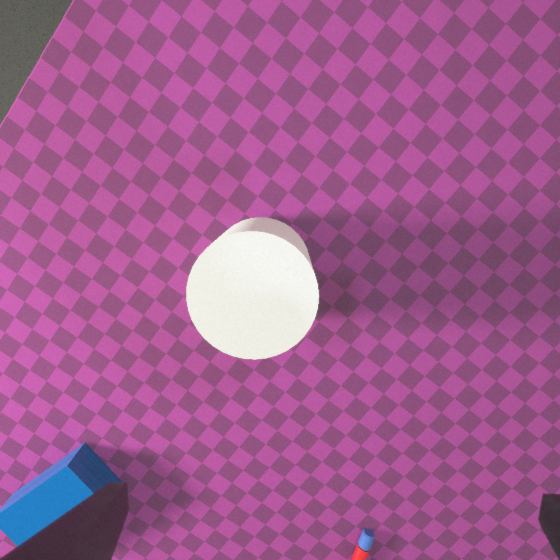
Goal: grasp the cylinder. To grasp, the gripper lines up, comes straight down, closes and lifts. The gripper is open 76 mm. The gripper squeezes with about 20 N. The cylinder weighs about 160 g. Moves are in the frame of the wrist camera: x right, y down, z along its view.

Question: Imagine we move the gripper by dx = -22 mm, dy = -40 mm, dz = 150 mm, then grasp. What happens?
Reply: It's held firmly, and lifts cleanly.

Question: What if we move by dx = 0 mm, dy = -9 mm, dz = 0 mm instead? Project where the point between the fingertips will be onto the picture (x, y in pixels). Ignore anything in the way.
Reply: [333, 451]

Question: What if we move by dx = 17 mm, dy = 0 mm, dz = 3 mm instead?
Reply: [418, 492]
